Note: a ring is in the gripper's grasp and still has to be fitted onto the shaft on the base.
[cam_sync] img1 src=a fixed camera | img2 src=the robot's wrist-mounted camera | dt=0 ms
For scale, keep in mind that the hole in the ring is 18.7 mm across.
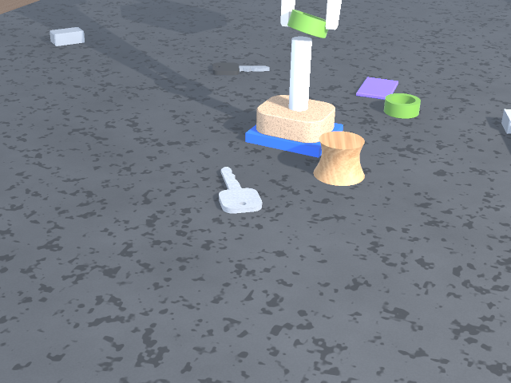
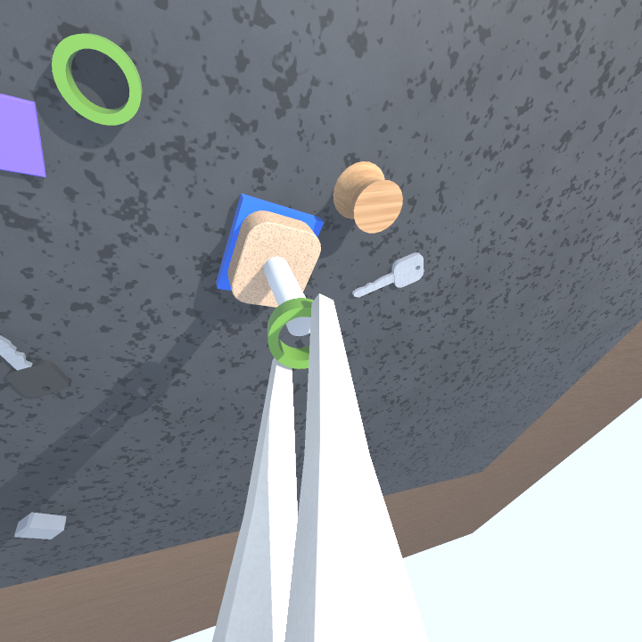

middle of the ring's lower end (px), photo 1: (306, 31)
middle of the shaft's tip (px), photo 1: (301, 39)
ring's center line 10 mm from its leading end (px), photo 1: (311, 16)
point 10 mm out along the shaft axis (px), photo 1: (302, 23)
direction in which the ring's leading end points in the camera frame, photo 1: [-0.31, 0.90, 0.30]
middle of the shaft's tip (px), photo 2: (302, 324)
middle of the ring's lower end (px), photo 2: (299, 327)
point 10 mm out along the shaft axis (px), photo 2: (310, 340)
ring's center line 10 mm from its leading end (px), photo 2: (302, 339)
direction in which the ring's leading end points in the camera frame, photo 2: [-0.17, -0.41, 0.90]
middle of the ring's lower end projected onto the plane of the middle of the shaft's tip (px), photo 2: (296, 321)
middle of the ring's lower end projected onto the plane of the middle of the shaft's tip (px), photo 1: (305, 38)

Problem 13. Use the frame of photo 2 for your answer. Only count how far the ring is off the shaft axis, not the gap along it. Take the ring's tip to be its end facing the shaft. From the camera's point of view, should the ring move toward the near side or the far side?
Toward the far side.

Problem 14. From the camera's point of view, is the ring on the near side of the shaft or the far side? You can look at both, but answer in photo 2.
The near side.

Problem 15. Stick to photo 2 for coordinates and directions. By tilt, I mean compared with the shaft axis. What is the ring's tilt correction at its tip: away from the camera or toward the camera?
The tip needs 18.7° toward the camera.

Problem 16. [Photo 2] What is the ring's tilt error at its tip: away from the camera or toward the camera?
The tip is off by 18.7° away from the camera.

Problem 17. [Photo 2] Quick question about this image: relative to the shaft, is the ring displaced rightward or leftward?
It's displaced leftward.

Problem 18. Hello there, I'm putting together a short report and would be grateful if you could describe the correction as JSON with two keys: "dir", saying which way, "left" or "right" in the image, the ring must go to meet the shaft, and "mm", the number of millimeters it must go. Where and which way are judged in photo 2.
{"dir": "right", "mm": 1.6}

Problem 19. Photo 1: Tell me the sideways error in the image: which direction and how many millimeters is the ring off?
Right, 2.5 mm
